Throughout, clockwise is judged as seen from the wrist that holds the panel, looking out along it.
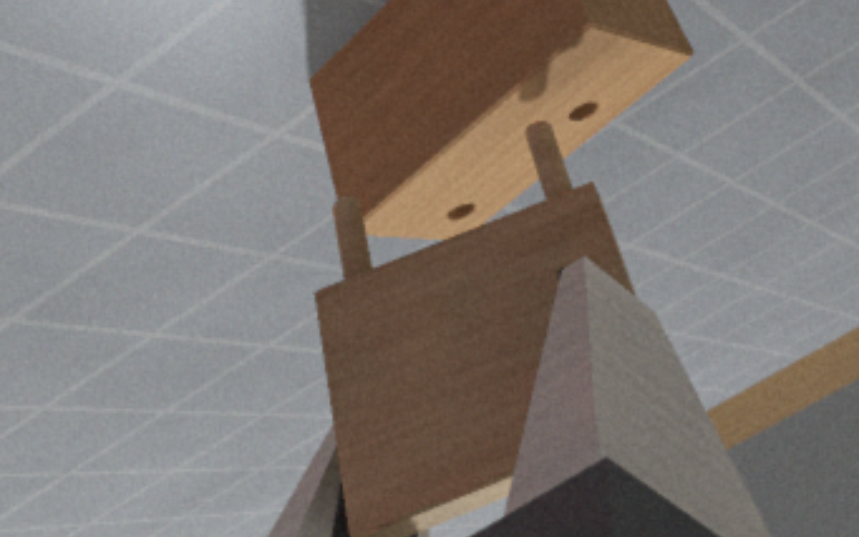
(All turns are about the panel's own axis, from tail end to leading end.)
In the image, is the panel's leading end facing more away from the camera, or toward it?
Away
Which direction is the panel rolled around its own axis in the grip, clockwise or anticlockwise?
Clockwise
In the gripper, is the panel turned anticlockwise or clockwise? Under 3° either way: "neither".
Clockwise
